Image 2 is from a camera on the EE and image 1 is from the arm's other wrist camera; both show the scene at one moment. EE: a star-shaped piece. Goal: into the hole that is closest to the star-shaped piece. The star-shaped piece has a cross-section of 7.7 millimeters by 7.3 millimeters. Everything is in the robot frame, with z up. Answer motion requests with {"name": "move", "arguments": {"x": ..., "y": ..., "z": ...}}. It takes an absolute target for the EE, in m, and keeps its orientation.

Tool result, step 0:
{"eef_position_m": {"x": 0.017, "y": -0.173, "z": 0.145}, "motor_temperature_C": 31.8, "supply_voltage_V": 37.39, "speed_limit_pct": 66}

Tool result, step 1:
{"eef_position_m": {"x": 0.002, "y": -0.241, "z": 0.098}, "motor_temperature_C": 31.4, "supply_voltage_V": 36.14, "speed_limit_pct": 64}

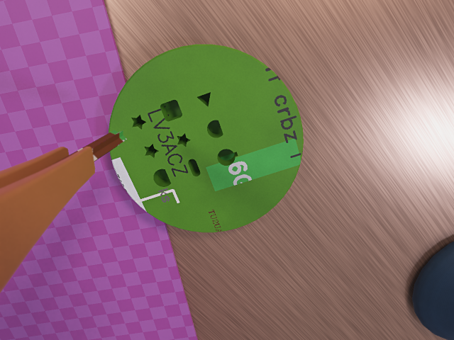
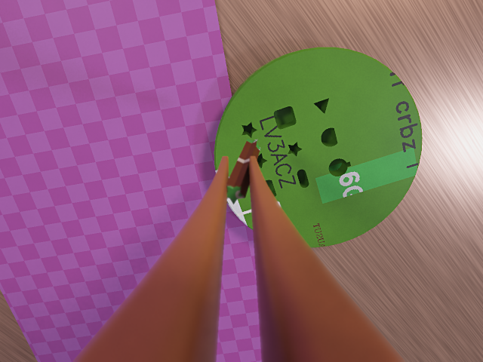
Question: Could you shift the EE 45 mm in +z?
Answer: {"name": "move", "arguments": {"x": 0.002, "y": -0.241, "z": 0.143}}
